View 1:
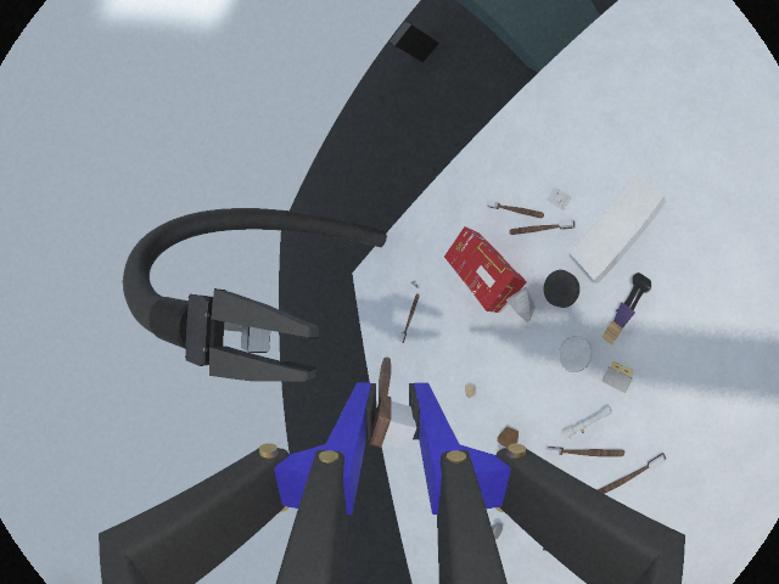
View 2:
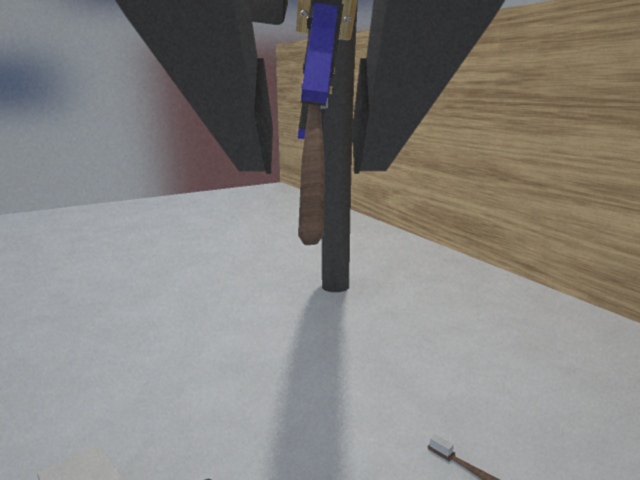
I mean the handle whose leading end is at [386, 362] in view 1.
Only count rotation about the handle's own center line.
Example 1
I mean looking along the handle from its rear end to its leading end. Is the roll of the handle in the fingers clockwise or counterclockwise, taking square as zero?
clockwise
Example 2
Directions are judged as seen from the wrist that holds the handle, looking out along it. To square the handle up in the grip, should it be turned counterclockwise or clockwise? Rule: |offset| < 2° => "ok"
counterclockwise
